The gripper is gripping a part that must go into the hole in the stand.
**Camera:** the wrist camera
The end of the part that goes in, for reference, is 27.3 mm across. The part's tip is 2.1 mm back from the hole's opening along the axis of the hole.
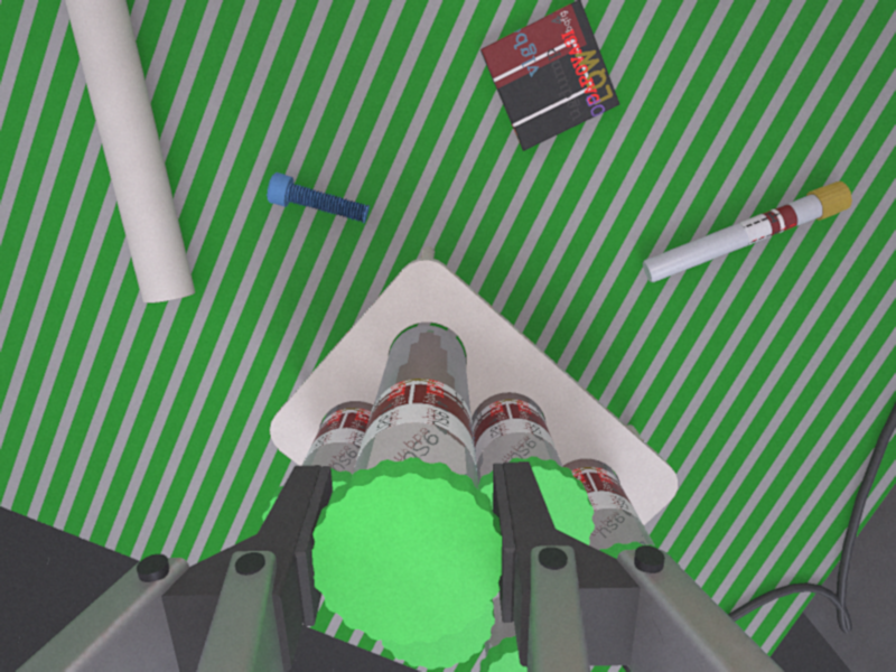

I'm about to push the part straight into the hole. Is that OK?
Yes. It's lined up and straight, so push it straight in.
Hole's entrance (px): (427, 360)
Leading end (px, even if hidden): (426, 362)
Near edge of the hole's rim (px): (431, 322)
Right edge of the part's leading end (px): (461, 365)
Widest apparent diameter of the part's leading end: 69 px
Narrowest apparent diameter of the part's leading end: 65 px
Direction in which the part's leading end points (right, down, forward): [-0.01, -0.25, 0.97]
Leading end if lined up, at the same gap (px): (427, 362)
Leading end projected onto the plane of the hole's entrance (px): (427, 360)
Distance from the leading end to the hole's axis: 0 mm
